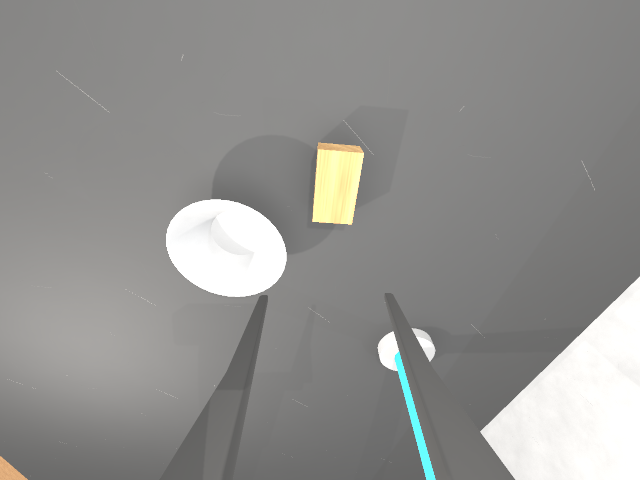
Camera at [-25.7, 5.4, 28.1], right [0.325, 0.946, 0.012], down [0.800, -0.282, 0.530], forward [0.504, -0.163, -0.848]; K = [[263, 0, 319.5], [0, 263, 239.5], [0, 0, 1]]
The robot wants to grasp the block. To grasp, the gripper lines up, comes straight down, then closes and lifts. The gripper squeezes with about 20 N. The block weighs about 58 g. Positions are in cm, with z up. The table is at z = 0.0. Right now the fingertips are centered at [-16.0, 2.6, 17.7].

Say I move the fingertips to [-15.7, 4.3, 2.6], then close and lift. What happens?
It's held firmly, and lifts cleanly.

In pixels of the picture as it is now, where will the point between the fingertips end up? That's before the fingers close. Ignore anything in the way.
[338, 188]

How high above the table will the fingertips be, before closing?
2.6 cm
